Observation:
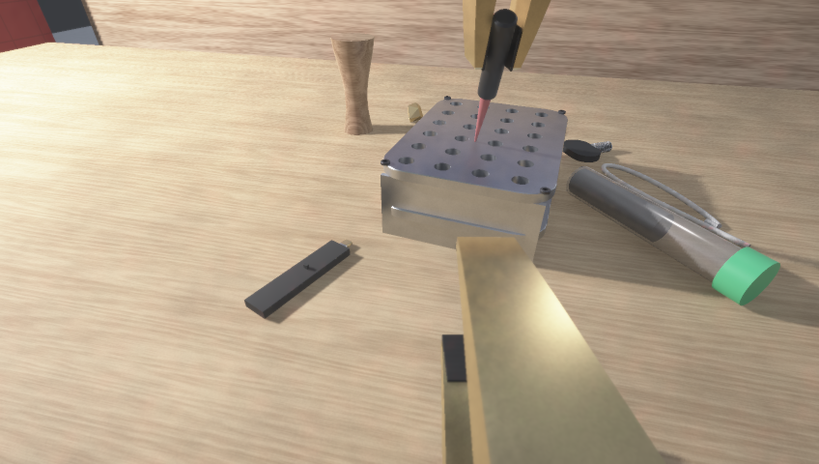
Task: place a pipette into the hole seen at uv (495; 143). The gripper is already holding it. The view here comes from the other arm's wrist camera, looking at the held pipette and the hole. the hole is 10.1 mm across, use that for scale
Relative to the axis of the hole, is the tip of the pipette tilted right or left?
Left
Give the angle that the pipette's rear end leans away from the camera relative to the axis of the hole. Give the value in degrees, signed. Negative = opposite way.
-35
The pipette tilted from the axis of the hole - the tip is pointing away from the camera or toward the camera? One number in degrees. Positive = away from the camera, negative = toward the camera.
35
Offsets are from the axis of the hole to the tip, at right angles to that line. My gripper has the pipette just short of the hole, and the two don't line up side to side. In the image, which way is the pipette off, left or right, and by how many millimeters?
Left, 13.4 mm
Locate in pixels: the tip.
(475,141)
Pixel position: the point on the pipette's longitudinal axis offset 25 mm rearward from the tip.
(480,118)
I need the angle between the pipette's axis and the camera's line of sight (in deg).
33
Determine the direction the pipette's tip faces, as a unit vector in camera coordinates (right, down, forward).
[0.02, 0.33, 0.94]
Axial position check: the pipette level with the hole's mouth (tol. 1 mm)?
Yes
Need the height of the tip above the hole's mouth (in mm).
0.5
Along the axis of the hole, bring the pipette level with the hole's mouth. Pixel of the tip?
(475,141)
